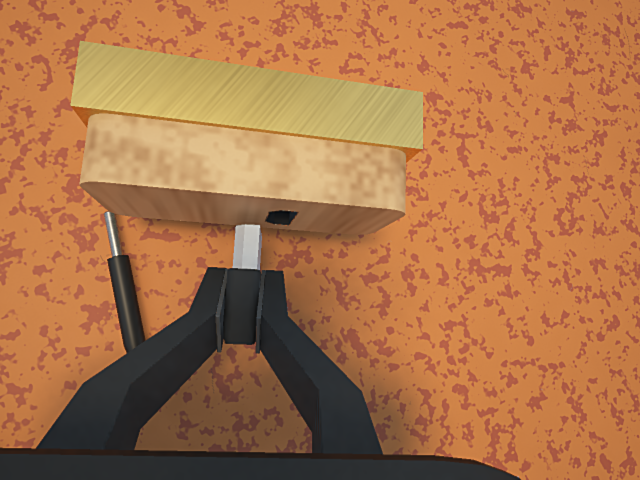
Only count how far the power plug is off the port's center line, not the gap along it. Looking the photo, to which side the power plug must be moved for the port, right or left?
Right
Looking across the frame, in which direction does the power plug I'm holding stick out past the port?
To the left.
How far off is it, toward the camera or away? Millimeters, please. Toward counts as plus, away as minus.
-9.4 mm
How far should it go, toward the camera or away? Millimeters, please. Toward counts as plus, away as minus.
+9.4 mm
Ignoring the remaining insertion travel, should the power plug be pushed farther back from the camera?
No.
